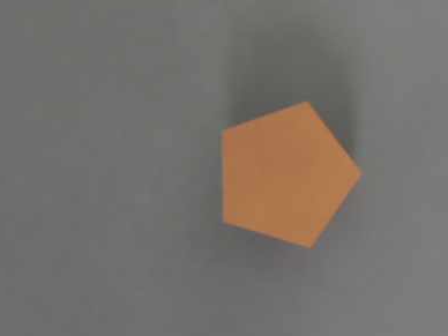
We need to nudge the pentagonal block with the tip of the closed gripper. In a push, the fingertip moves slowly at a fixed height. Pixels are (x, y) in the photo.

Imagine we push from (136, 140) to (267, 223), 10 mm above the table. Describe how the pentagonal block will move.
It slides, and turns counterclockwise by about 30° (seen from above).
